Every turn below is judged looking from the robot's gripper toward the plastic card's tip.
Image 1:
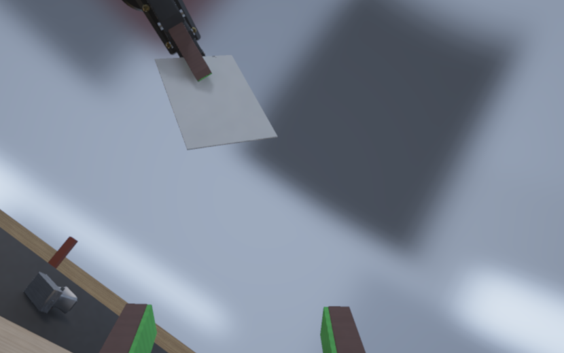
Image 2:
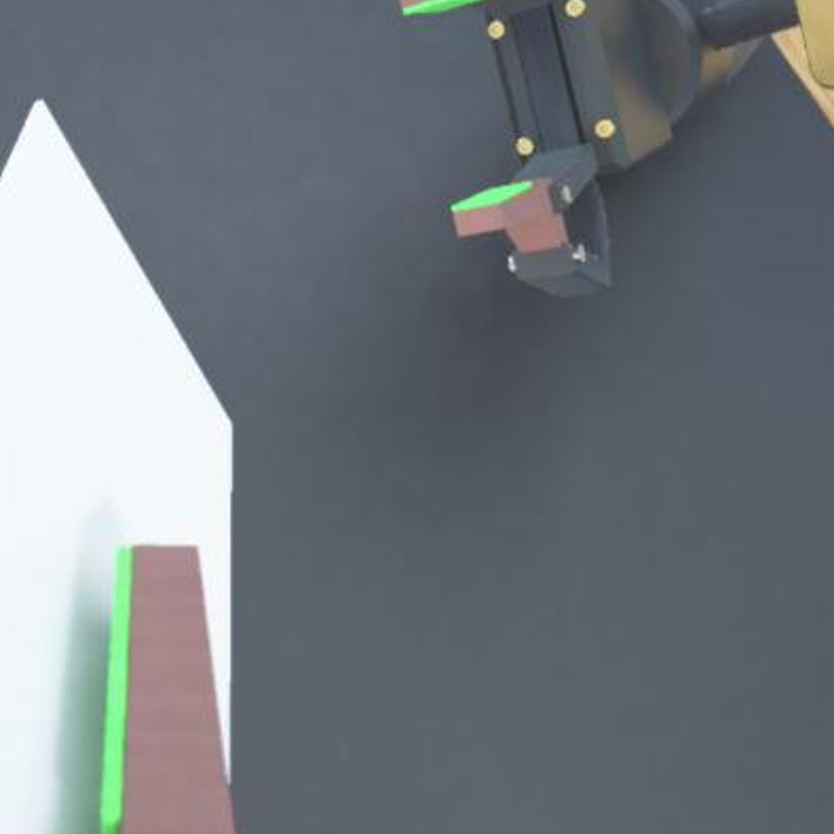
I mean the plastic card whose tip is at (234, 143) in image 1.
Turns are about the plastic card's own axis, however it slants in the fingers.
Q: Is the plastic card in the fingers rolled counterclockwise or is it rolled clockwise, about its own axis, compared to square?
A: Counterclockwise
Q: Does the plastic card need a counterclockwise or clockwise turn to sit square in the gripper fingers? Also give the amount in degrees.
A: Clockwise, 28 degrees
